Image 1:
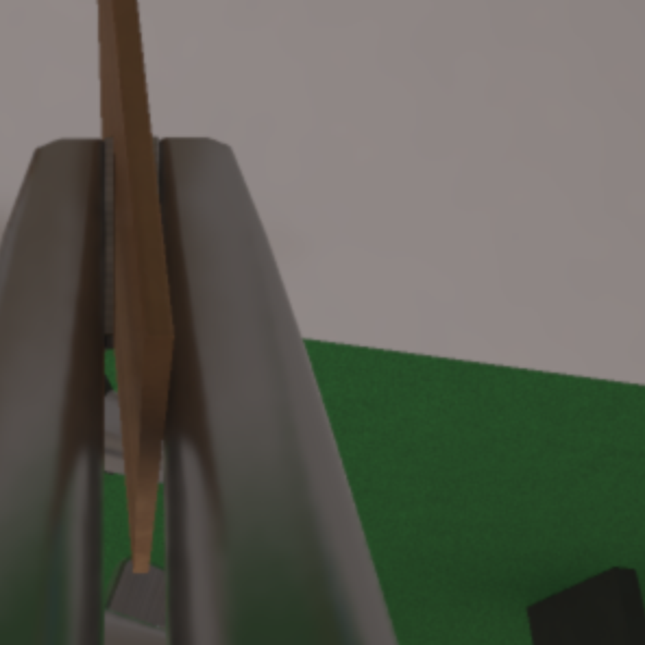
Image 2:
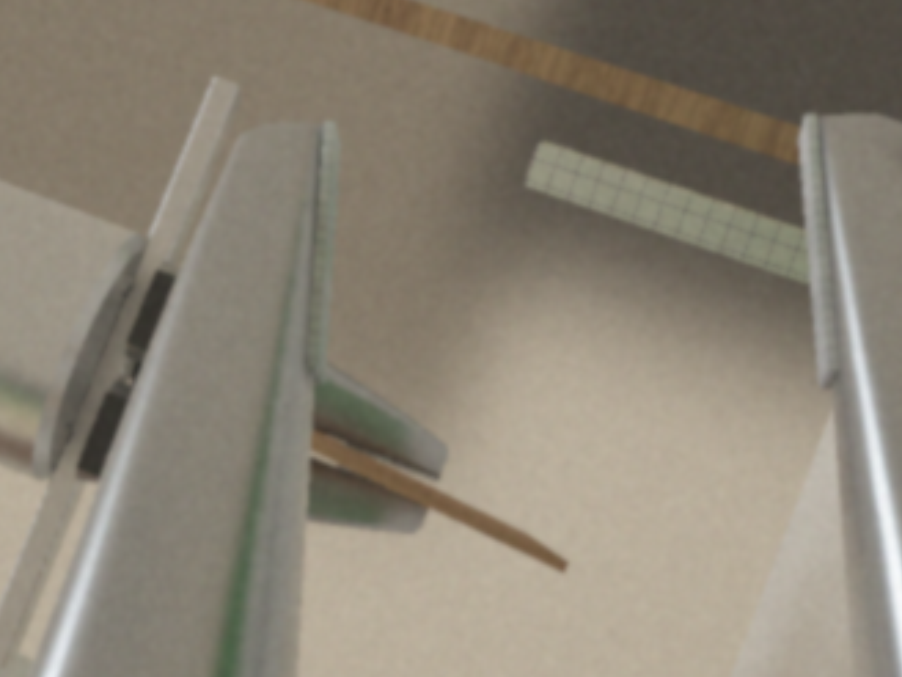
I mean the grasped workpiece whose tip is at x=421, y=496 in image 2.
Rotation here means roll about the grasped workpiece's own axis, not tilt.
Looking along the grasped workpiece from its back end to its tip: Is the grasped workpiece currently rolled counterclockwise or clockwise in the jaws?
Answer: counterclockwise
